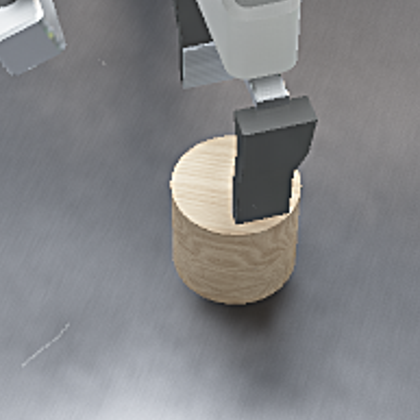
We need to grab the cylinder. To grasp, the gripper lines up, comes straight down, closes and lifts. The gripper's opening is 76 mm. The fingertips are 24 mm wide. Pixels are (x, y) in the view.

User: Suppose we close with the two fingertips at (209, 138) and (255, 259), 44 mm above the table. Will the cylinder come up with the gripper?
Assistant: Yes
